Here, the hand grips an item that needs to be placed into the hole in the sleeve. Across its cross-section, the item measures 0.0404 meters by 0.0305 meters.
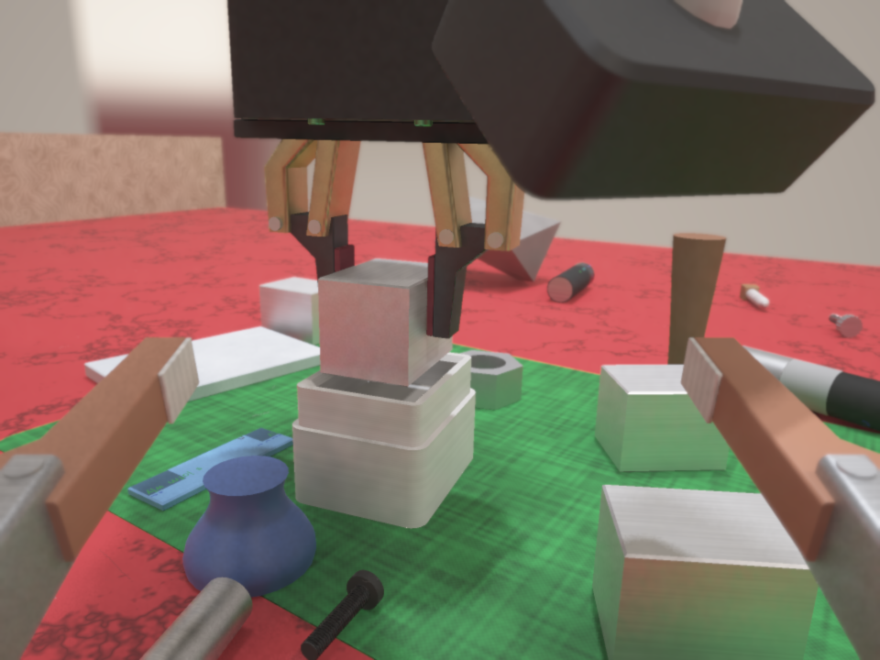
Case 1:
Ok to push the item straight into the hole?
Yes. It's lined up and straight, so push it straight in.
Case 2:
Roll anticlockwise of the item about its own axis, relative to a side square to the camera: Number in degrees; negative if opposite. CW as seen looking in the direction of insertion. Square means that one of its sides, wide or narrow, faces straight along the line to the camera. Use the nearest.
-24.6
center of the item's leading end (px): (390, 361)
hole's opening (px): (390, 369)
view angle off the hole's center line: 70.6°
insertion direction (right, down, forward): [-0.02, 0.96, 0.27]
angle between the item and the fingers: 0.0°
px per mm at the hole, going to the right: 2.9
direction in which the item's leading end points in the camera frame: [-0.02, 0.96, 0.28]
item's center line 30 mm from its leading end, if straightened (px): (390, 275)
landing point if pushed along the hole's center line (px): (390, 369)
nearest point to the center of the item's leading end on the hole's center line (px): (390, 361)
